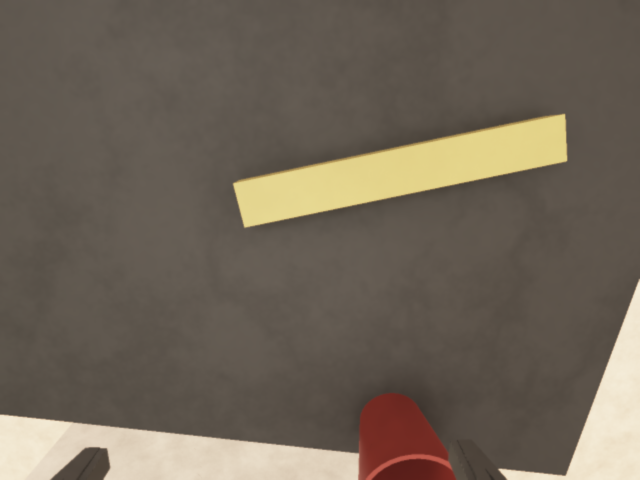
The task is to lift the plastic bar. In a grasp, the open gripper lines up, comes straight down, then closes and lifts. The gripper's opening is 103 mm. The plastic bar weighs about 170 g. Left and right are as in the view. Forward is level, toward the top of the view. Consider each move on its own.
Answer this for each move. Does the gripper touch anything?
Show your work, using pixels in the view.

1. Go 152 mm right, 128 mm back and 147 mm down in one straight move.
Path of the gripper's tip: (280, 453) to (498, 438)
Height above the table: 202 mm to 54 mm
After 214 mm, a finger hits the cup at (409, 455).
Answer: Yes.

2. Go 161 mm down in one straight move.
Path of the gripper's tip: (280, 453) to (297, 275)
Height above the table: 202 mm to 41 mm
Nothing is in the way.
Answer: No.
